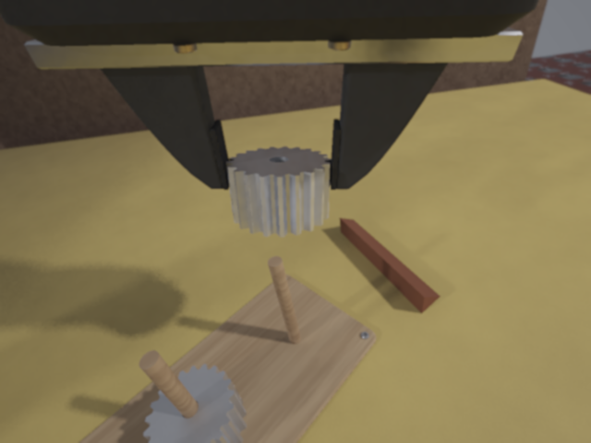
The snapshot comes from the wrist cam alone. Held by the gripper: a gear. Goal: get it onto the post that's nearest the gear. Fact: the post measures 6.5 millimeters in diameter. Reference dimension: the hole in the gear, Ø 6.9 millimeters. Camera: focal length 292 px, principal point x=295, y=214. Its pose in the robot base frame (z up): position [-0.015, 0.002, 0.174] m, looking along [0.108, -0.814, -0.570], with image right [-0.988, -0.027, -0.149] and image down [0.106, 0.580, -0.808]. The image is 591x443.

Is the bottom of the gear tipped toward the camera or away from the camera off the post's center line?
toward
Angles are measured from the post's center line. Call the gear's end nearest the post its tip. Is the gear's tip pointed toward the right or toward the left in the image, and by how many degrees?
Toward the left, 9°
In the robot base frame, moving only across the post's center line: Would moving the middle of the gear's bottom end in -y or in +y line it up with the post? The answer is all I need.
+y
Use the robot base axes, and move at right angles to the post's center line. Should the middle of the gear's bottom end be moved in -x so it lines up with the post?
no
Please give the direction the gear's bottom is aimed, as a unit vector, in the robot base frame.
[0.13, 0.14, -0.98]
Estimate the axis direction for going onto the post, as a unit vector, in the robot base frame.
[0.00, 0.00, -1.00]
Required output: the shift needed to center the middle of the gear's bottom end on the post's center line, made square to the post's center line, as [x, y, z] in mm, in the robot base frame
[7.2, 1.2, 0.0]
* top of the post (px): x=274, y=261
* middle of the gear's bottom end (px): x=281, y=212
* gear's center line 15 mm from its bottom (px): x=279, y=175
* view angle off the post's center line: 47 degrees
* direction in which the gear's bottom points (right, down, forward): [0.01, 0.89, 0.46]
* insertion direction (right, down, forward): [0.15, 0.81, 0.57]
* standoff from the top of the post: 0.0246 m
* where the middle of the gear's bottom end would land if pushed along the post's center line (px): x=291, y=258
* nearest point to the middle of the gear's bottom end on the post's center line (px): x=262, y=215
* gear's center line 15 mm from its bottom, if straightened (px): x=273, y=178
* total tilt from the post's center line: 11 degrees
